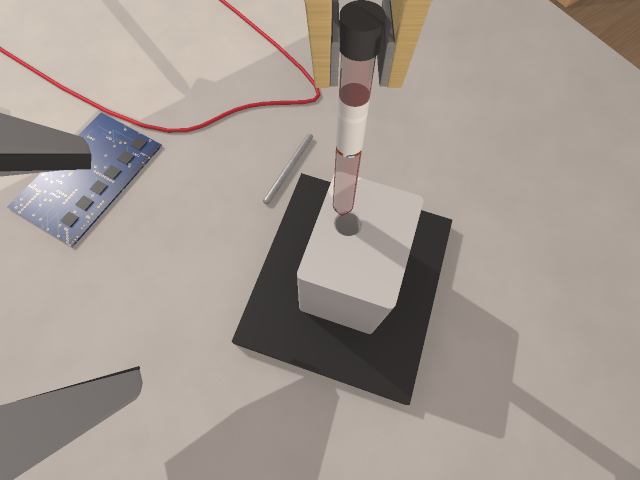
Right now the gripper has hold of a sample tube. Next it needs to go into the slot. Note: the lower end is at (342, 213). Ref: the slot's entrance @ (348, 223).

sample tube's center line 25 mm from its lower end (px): (345, 185)
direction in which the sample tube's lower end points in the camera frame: [0.00, 0.42, 0.91]
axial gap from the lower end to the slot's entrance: 1.8 mm
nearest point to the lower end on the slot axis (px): (348, 222)
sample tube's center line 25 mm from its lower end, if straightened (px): (347, 187)
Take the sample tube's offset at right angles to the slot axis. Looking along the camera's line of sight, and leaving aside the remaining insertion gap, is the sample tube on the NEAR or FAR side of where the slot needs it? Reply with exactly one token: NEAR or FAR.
FAR
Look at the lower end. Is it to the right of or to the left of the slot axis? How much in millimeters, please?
3.8 mm left
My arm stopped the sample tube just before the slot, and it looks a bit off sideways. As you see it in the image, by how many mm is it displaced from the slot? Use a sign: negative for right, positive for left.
+3.8 mm
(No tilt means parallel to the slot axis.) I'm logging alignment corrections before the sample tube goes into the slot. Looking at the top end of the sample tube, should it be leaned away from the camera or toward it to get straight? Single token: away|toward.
toward
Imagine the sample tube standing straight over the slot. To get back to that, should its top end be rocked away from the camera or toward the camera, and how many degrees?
Toward the camera, 1.7 degrees.
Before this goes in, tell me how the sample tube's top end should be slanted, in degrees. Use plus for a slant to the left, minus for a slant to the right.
-2.2°
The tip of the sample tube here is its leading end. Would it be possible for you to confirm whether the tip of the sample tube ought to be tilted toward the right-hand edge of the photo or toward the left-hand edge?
It ought to be tilted toward the left-hand edge.
